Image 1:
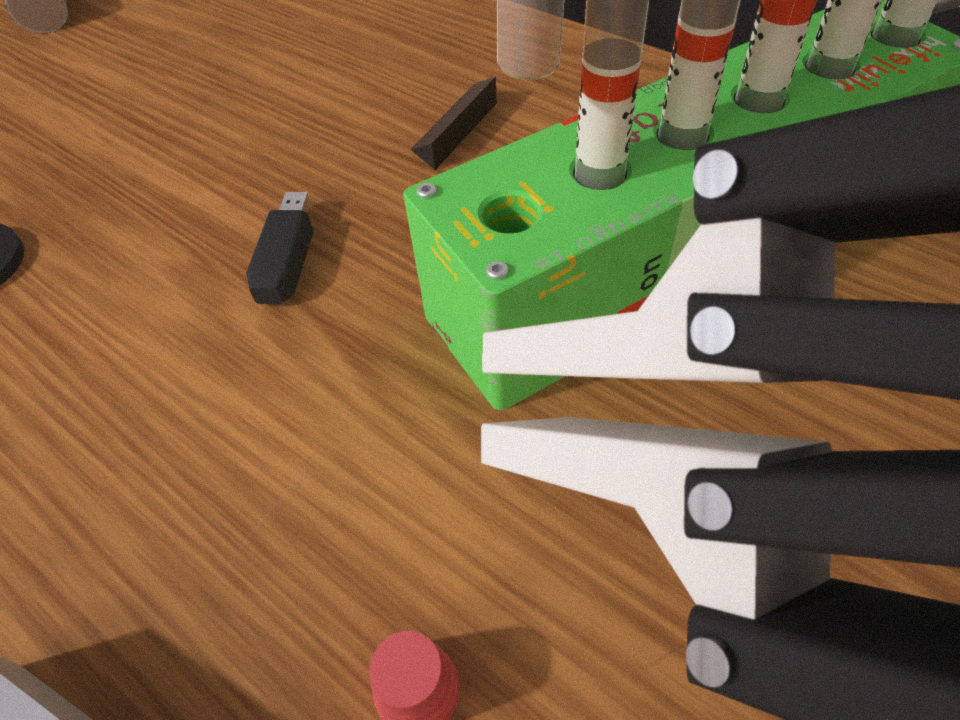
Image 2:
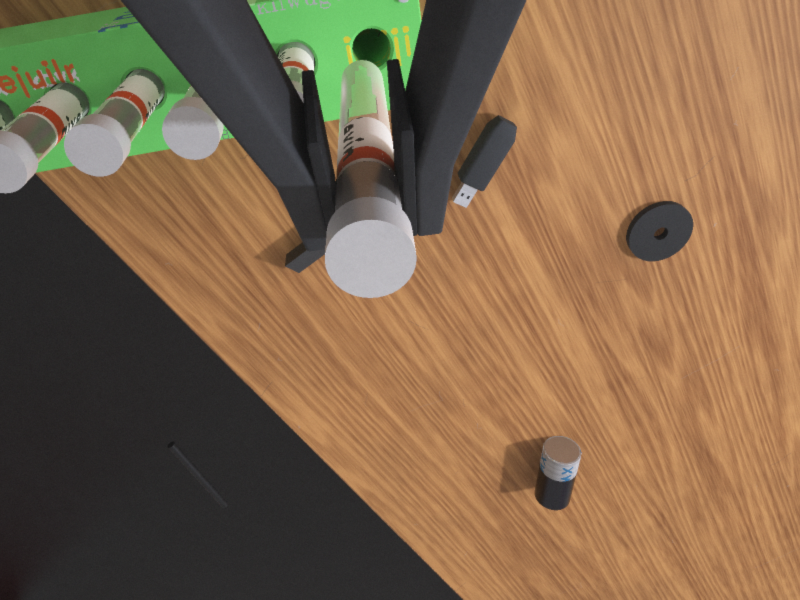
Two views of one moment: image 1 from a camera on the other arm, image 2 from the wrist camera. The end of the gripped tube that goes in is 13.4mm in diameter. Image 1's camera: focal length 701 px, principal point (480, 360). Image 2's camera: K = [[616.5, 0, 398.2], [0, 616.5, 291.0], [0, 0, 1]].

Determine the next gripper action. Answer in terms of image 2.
Swing the gripped tube's tail end 2° right, pivoting on its tip. Move the gripped tube 0.56 cm right and 0.08 cm up in the image. Then slide it straight in.
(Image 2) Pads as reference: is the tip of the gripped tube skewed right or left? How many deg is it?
2° right
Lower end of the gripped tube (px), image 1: (528, 64)
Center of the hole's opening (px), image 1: (509, 211)
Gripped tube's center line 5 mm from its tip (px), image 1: (529, 42)
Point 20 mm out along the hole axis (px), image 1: (508, 145)
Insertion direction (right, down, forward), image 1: [0.05, 0.60, 0.80]
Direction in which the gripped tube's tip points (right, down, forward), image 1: [0.02, 0.61, 0.79]
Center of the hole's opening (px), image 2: (371, 49)
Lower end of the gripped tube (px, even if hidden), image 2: (362, 80)
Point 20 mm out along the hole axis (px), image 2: (375, 63)
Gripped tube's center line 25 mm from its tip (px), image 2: (363, 105)
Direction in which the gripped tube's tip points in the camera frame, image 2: [-0.06, -0.57, 0.82]
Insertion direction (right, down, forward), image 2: [-0.10, -0.56, 0.82]
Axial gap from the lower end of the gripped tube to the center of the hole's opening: 3.81 cm
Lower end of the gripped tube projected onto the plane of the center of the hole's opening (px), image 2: (356, 52)
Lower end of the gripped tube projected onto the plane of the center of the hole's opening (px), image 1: (528, 202)
